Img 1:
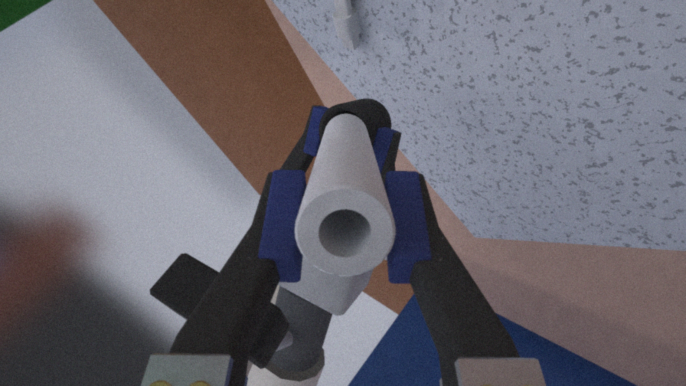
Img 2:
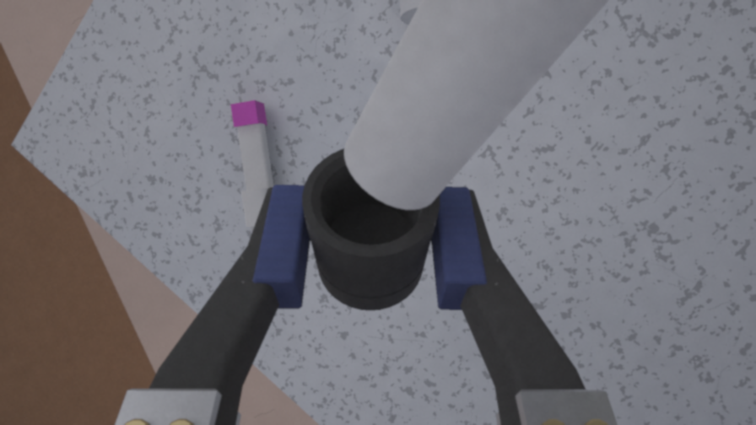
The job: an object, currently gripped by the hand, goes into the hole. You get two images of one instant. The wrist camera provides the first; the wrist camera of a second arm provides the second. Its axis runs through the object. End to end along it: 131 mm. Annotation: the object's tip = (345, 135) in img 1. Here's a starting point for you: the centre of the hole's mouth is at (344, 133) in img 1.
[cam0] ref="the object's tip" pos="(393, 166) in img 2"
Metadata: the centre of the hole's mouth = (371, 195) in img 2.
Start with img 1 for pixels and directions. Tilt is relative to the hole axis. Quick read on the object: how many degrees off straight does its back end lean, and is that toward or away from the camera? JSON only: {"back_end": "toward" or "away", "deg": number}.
{"back_end": "toward", "deg": 23}
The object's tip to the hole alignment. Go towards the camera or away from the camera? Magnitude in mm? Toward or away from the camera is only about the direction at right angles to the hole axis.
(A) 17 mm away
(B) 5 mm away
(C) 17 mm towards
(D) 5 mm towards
B
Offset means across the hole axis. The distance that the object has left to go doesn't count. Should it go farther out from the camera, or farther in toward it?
Farther out from the camera, 5 mm.
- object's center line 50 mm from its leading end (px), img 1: (345, 156)
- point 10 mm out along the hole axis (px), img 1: (337, 136)
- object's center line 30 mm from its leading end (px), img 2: (463, 64)
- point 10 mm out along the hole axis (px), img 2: (371, 170)
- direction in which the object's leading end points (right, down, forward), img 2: [-0.43, 0.58, 0.70]
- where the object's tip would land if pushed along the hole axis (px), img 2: (391, 189)
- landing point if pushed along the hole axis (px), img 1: (352, 133)
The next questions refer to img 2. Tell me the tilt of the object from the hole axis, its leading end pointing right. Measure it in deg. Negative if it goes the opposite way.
-24
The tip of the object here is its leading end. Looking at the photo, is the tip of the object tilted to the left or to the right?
To the left.
